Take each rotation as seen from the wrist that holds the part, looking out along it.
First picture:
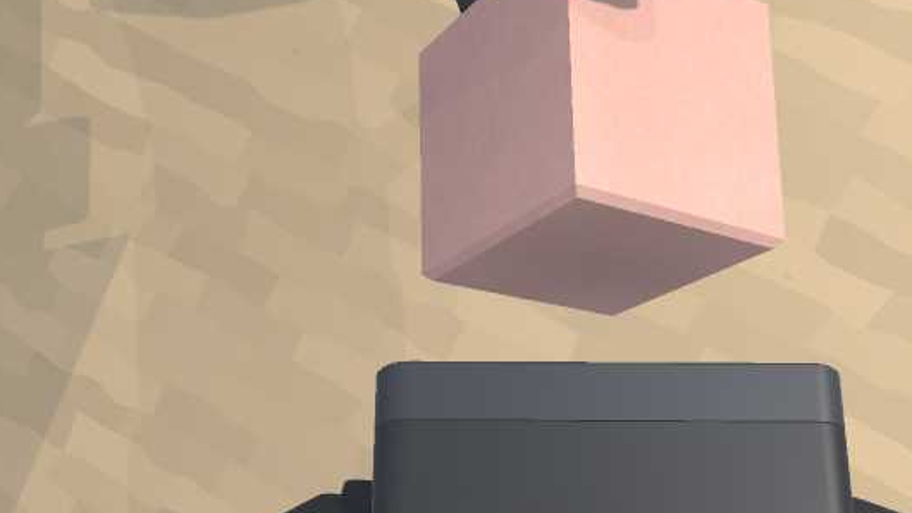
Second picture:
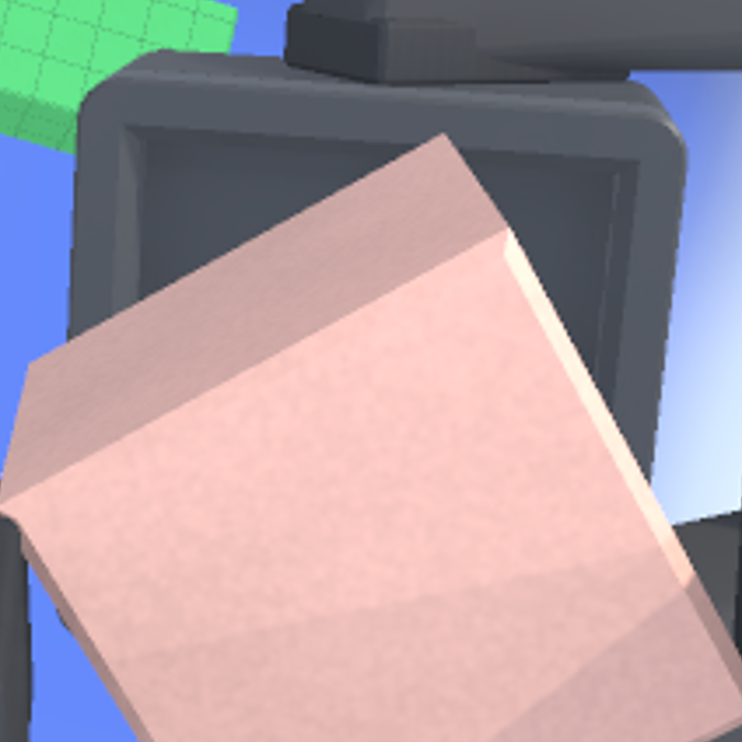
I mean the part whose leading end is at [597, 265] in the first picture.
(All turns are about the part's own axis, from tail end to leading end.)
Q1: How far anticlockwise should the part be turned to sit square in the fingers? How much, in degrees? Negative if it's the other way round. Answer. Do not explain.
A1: -28
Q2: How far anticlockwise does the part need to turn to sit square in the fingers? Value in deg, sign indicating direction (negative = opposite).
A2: -28
